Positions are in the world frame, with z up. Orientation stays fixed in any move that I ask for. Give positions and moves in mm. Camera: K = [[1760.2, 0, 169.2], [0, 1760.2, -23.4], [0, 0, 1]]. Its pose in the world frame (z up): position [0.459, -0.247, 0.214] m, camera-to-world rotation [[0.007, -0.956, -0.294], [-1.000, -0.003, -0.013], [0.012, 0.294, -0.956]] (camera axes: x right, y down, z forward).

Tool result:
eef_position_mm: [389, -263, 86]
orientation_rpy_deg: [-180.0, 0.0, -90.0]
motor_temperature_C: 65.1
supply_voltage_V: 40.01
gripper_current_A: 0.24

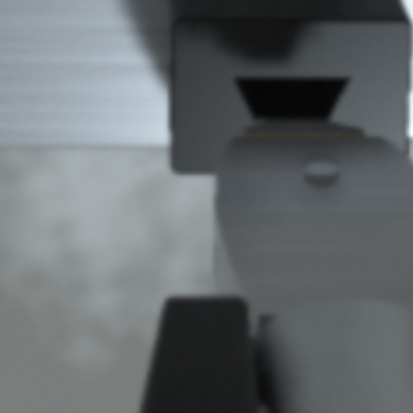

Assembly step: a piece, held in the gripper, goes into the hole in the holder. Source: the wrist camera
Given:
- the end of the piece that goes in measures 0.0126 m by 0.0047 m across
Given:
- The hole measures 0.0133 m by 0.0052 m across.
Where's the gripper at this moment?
[389, -263, 86]

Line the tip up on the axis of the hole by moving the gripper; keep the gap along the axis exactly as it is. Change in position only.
[0, 0, 0]

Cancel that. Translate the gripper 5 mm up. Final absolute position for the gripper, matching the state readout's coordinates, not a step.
[389, -263, 91]
